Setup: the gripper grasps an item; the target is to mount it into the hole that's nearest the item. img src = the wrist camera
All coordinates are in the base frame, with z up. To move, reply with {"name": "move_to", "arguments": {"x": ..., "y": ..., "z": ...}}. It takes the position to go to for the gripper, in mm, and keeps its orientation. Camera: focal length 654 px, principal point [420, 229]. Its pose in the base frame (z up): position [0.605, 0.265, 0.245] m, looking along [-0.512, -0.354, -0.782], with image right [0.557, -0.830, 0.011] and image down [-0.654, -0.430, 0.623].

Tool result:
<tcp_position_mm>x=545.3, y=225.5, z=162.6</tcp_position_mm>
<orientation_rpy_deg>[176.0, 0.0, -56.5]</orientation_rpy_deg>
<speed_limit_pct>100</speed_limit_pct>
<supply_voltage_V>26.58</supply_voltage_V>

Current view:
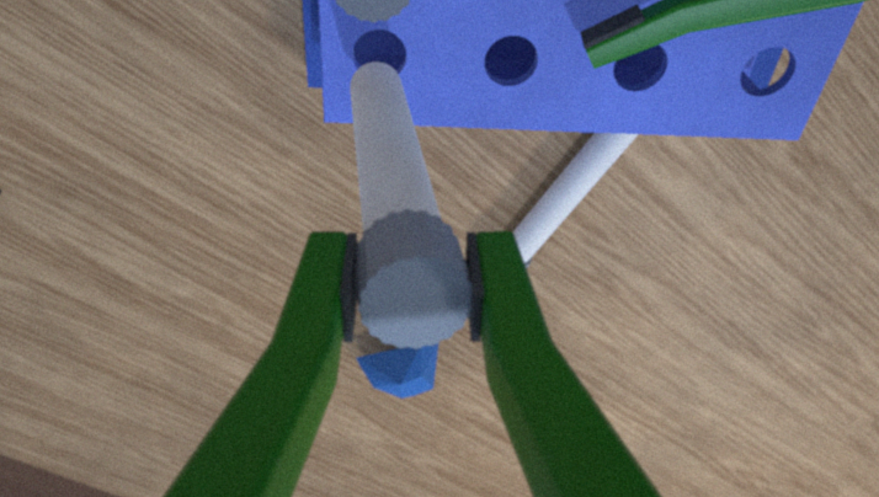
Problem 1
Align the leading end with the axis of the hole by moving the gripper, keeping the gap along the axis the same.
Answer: {"name": "move_to", "arguments": {"x": 545.6, "y": 225.3, "z": 162.6}}

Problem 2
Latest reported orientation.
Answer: [176.0, 0.0, -56.5]
